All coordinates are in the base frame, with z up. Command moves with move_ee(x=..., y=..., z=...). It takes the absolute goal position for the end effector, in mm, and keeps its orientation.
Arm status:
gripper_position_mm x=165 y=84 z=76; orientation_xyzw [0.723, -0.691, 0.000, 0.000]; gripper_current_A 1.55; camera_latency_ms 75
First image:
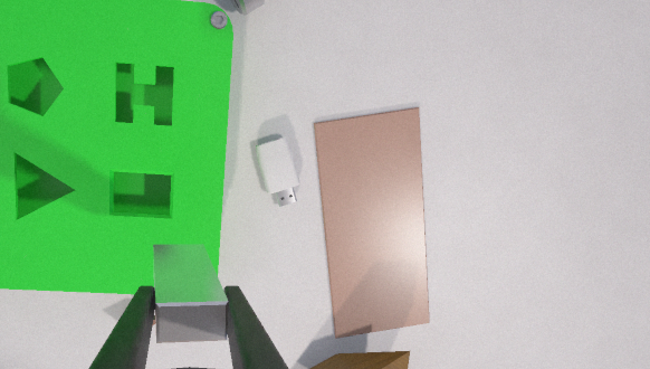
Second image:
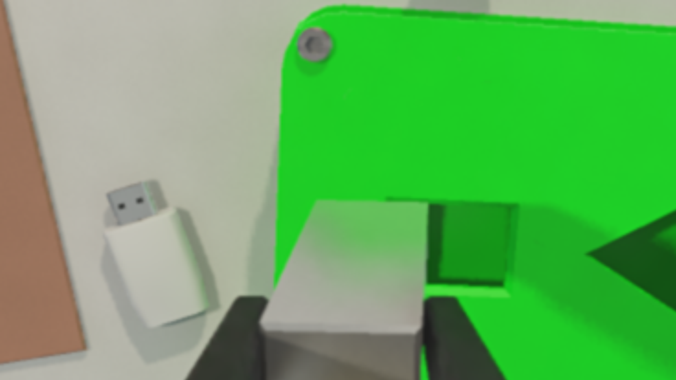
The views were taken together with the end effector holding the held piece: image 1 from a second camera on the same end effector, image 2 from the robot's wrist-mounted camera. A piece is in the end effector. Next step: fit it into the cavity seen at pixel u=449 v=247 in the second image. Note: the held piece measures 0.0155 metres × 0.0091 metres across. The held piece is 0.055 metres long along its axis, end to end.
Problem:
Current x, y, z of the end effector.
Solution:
x=165 y=84 z=76
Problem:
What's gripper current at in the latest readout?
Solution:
1.55 A
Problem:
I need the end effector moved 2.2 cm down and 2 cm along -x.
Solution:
move_ee(x=145, y=84, z=54)
